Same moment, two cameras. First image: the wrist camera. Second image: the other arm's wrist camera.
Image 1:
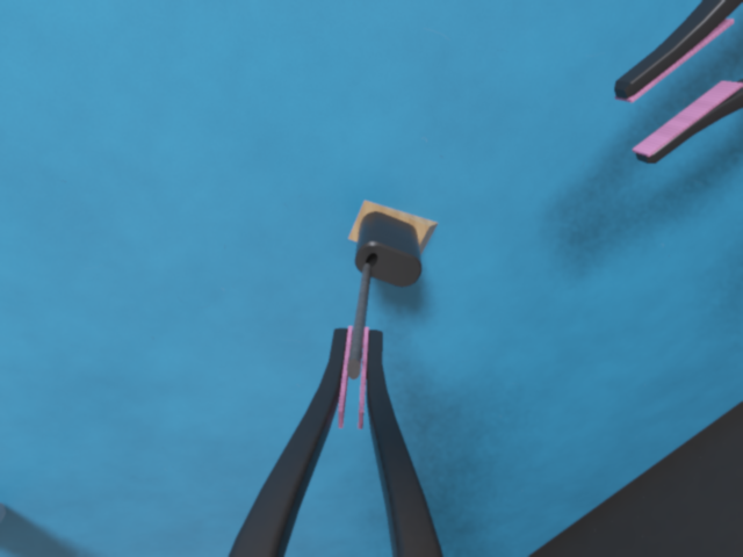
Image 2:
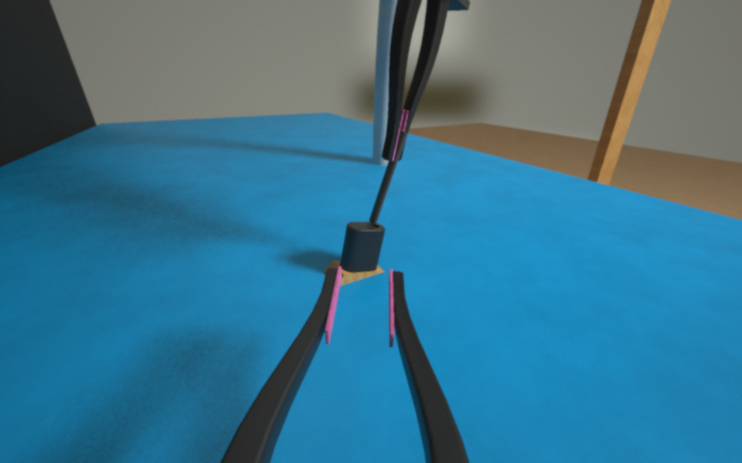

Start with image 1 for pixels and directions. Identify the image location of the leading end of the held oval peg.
(367, 270)

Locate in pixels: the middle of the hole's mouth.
(371, 260)

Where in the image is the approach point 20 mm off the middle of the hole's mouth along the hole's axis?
(370, 282)

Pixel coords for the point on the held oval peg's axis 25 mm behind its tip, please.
(363, 293)

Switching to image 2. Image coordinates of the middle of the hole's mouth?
(375, 225)

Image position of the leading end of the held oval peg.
(372, 222)

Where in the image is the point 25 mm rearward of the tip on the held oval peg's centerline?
(381, 195)

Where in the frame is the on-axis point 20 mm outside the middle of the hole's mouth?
(380, 203)

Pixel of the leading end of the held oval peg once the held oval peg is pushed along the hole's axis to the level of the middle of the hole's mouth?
(372, 223)

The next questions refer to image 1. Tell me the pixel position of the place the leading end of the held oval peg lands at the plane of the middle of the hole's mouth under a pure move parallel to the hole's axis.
(367, 269)

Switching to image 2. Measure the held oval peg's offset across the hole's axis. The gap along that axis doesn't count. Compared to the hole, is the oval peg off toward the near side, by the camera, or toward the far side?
Toward the far side, 4.9 mm.

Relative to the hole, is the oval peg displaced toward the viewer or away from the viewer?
Away from the viewer

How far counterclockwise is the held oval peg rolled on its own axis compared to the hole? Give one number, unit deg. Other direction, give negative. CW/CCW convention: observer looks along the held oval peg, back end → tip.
19.8

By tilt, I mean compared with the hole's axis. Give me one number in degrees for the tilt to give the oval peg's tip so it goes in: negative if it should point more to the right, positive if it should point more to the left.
-6.6°

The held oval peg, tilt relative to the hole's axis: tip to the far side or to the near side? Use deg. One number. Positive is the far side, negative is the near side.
3.9

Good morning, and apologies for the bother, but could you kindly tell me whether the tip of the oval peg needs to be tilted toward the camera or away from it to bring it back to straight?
Toward

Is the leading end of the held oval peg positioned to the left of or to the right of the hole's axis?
Left

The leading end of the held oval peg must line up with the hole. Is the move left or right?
Right

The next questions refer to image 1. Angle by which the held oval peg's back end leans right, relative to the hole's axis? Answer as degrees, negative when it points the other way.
-1.1

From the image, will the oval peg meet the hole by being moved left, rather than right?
No
